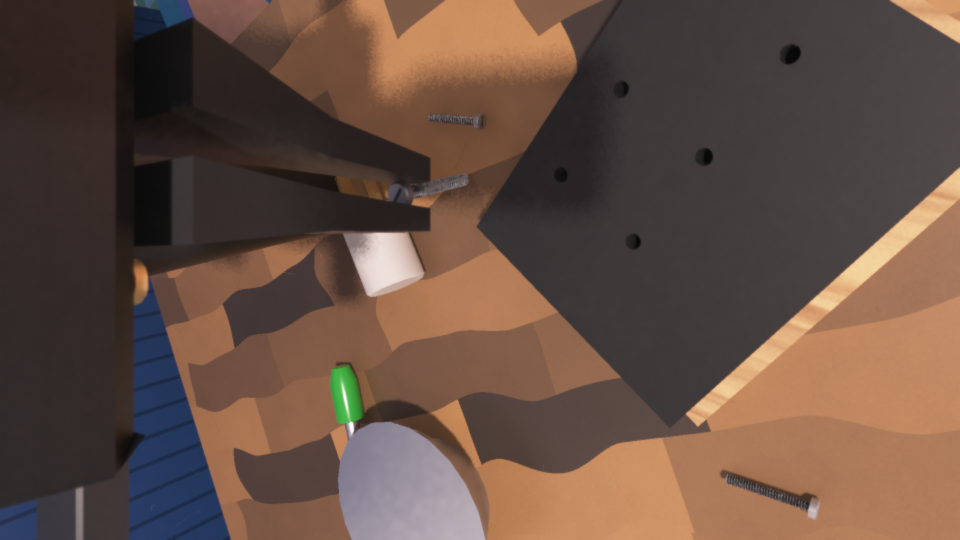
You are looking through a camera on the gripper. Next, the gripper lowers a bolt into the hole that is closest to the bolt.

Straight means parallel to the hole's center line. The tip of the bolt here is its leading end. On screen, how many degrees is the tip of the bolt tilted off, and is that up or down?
6°, up
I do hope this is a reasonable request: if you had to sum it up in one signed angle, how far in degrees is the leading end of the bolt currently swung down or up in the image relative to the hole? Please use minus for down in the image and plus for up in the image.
+6°
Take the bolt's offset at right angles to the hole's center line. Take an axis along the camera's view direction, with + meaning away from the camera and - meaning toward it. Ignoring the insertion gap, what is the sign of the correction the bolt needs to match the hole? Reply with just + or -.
-
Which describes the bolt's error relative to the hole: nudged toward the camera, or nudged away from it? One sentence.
It's nudged away from the camera.
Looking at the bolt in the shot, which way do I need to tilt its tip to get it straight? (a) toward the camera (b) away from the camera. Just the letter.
a
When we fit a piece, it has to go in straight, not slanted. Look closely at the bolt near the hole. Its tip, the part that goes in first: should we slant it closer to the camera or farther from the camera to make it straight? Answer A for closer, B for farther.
A
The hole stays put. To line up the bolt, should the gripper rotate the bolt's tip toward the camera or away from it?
Rotate the tip 2° toward the camera.
